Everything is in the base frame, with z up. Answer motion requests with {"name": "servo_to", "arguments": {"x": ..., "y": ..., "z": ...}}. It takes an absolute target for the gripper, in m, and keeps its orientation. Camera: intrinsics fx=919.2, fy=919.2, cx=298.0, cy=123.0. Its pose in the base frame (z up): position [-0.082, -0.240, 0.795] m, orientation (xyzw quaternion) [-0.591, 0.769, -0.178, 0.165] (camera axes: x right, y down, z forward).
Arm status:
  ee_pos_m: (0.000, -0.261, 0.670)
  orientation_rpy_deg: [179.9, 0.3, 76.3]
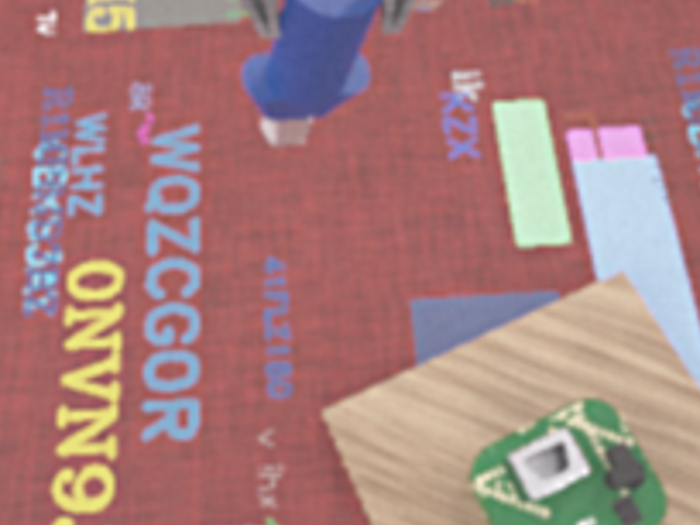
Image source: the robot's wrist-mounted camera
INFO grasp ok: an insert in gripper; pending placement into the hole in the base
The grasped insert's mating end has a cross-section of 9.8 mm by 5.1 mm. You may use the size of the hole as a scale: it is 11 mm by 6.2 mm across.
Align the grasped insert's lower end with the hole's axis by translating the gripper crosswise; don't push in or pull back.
{"name": "servo_to", "arguments": {"x": -0.070, "y": -0.304, "z": 0.670}}
